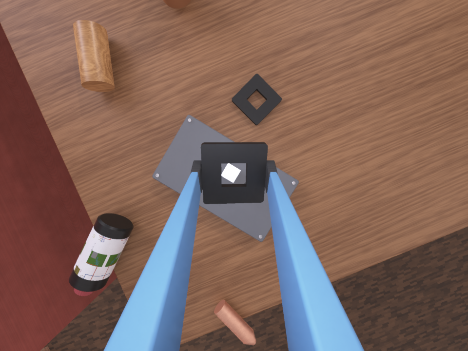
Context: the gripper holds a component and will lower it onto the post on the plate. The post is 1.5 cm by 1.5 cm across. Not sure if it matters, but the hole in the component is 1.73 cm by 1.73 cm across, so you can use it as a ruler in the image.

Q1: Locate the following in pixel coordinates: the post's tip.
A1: (230, 172)
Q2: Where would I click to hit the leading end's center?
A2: (233, 172)
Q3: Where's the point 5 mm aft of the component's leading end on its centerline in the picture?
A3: (234, 175)
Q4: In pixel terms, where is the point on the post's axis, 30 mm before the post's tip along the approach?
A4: (230, 174)
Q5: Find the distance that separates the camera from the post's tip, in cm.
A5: 21.6 cm
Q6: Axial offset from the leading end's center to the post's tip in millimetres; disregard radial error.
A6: Hard to tell from nearly end-on: about 52 to 75 mm. A look from the side would settle it.
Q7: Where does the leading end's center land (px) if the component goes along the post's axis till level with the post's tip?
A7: (233, 170)
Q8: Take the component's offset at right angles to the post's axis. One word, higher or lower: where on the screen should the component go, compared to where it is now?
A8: lower
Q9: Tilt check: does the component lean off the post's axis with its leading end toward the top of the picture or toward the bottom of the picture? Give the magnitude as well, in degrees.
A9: Can't tell exactly from this view: probably between 28.0 degrees up and 18.0 degrees down. I'd look again from closer, or from another side.
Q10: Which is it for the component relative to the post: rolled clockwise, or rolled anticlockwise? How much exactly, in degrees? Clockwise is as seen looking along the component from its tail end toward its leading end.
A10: 31.0 degrees anticlockwise
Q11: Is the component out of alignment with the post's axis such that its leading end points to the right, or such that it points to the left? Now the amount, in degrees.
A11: Unclear from this view: somewhere between 38.0 degrees left and 8.0 degrees right. I'd look again from closer, or from another side.
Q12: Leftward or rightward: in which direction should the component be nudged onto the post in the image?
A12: Leftward
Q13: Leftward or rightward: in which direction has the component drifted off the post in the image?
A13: Rightward
